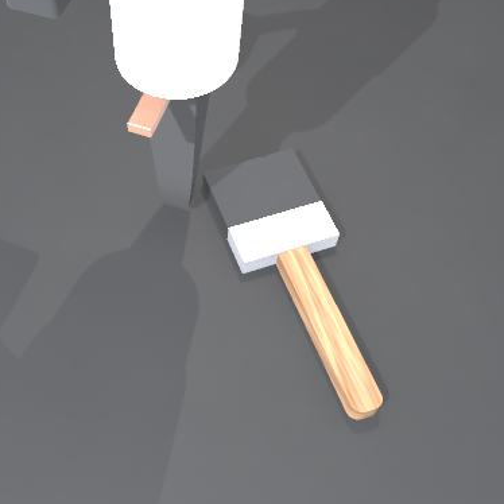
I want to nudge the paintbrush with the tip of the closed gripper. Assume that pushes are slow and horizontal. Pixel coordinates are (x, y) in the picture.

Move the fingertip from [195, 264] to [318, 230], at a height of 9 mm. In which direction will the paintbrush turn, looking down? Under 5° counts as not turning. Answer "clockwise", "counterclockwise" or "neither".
clockwise
